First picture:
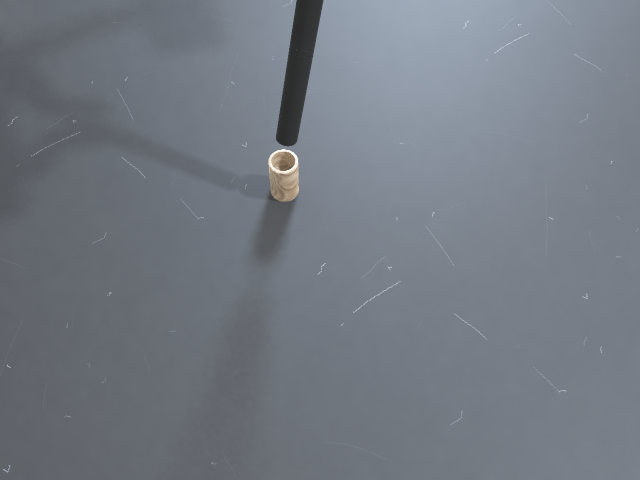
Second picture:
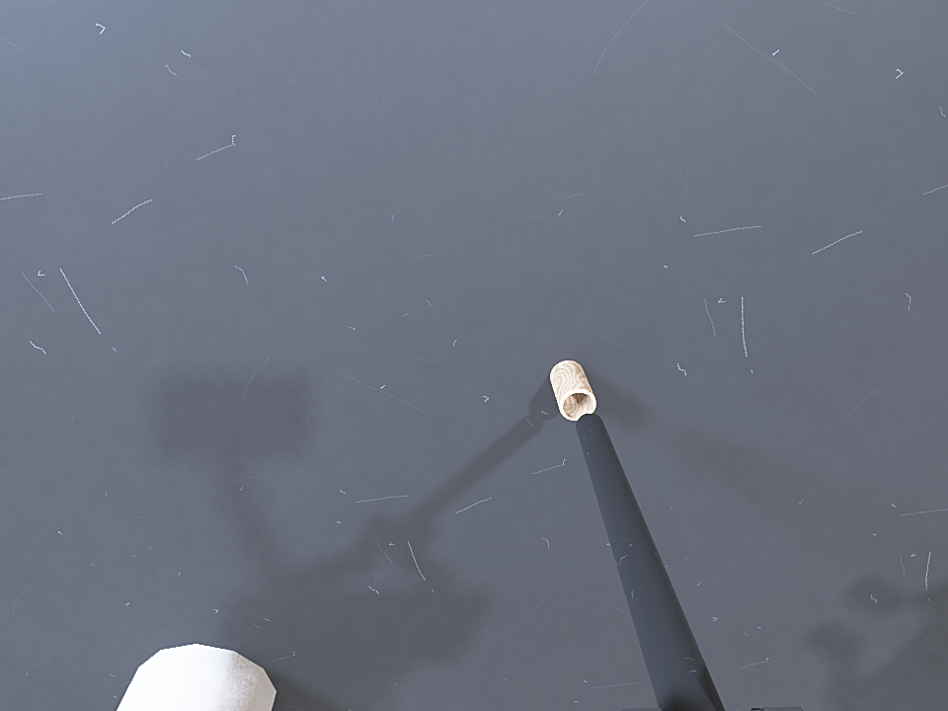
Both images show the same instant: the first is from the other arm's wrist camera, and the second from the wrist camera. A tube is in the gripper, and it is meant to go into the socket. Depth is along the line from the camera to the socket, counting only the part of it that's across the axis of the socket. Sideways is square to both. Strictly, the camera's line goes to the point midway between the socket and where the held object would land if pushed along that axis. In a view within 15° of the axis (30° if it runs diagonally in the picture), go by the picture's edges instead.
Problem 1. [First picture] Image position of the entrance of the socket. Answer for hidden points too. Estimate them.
(283, 161)
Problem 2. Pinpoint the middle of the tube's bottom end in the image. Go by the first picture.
(286, 138)
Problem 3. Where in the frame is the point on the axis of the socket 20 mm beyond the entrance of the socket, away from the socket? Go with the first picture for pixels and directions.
(281, 133)
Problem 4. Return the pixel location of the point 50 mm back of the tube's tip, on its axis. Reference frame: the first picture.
(303, 41)
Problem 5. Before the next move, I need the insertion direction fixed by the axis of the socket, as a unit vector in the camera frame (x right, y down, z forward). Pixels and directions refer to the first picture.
[-0.03, 0.49, 0.87]
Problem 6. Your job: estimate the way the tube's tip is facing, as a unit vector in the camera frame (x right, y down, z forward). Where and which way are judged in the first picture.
[-0.17, 0.61, 0.78]
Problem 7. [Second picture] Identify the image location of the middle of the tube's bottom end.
(589, 426)
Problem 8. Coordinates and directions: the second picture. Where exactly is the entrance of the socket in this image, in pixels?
(577, 405)
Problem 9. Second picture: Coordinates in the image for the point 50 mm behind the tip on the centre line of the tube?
(615, 499)
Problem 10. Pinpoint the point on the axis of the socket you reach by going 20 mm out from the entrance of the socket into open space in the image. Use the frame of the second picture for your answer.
(589, 436)
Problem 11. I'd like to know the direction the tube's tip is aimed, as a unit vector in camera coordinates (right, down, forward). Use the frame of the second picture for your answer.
[0.06, -0.28, 0.96]
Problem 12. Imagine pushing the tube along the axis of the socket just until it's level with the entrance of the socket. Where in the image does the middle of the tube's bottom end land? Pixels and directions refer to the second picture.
(580, 401)
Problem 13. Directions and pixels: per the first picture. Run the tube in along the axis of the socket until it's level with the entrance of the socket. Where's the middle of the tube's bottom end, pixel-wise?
(287, 161)
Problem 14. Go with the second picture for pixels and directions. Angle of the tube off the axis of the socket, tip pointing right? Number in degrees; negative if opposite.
0
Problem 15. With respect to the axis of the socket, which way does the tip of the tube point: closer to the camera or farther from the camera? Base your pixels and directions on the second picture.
farther
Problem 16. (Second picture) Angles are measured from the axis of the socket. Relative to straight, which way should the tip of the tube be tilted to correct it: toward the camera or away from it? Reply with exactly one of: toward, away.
toward
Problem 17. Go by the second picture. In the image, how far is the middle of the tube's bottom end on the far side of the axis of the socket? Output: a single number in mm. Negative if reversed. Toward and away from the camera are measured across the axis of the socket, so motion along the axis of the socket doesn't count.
-1.4
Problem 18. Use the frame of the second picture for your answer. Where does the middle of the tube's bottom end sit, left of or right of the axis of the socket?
right
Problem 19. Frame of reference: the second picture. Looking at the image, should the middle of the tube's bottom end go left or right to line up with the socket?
left
